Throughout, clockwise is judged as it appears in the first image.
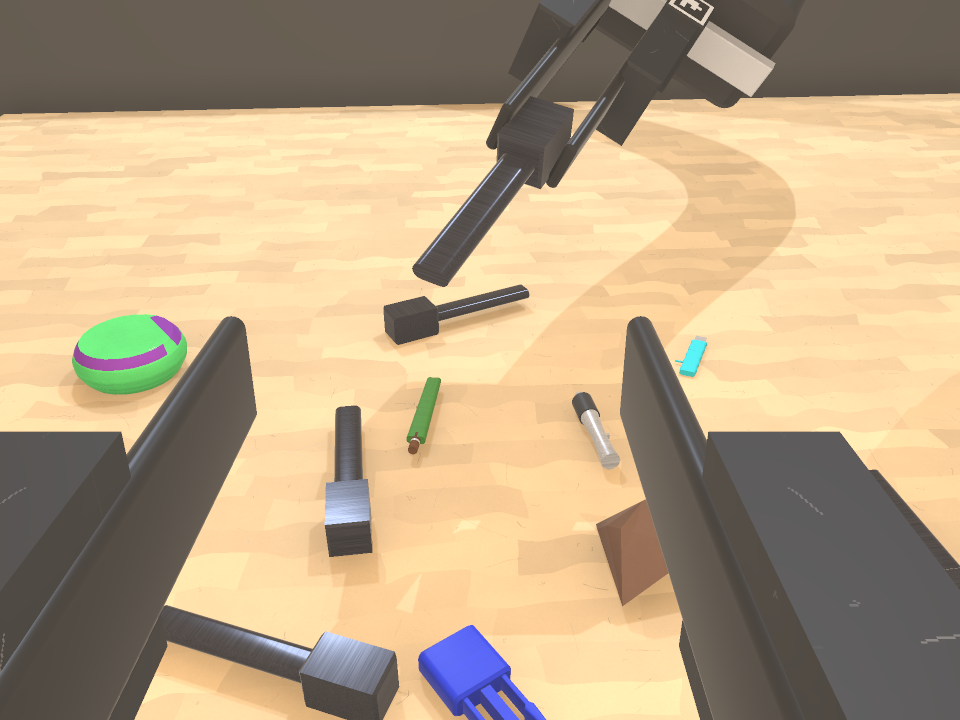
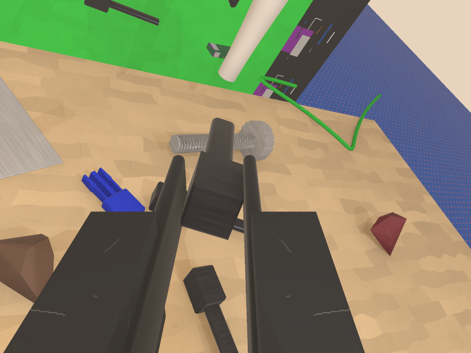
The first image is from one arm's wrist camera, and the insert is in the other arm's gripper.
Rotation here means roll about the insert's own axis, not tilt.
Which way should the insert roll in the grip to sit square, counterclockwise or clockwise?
clockwise
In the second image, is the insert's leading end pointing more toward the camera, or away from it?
away
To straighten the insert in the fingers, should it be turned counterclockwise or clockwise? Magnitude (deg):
clockwise, 19.3 degrees
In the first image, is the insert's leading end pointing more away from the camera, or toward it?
toward
